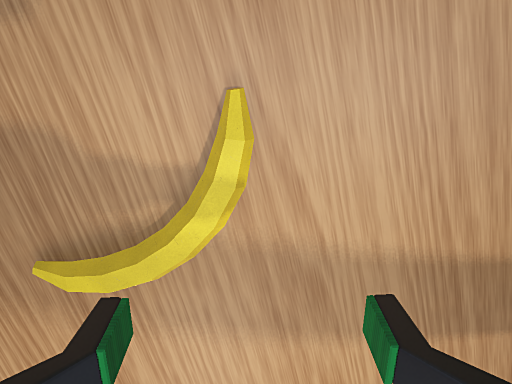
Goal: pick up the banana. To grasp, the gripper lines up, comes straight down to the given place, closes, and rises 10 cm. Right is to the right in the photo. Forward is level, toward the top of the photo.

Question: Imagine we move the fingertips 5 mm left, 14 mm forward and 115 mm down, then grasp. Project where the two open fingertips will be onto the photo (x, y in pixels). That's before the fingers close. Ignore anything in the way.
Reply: [174, 170] and [305, 169]

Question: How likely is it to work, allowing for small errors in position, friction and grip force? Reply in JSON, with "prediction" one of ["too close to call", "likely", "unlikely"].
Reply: {"prediction": "likely"}

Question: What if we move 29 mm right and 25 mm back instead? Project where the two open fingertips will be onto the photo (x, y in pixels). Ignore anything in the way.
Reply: [221, 372] and [436, 369]
